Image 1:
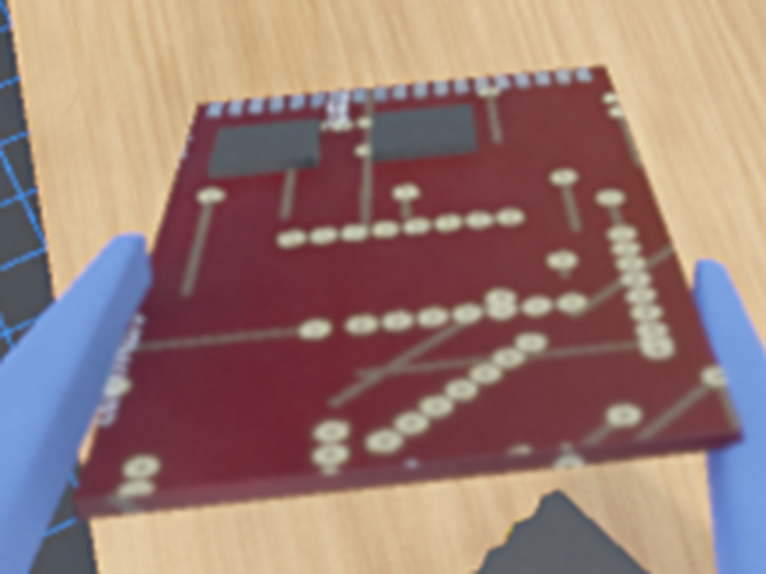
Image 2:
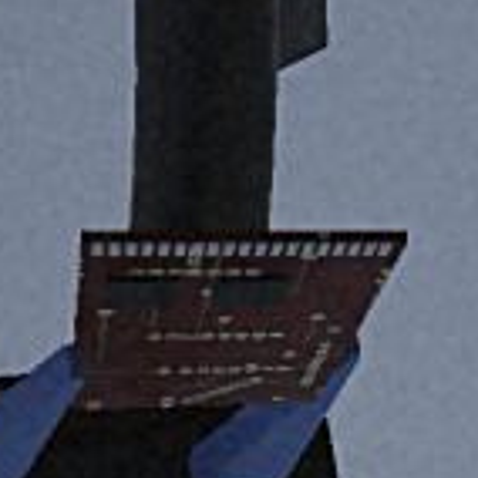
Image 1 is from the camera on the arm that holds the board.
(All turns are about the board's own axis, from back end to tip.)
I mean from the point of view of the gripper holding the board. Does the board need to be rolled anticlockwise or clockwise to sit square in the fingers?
clockwise
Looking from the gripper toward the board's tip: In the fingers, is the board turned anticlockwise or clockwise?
anticlockwise
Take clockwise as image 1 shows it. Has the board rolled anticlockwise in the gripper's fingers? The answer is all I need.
yes
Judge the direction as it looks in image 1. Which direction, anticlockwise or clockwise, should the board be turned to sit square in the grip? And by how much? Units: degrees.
clockwise, 6°
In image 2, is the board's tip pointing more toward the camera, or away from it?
toward
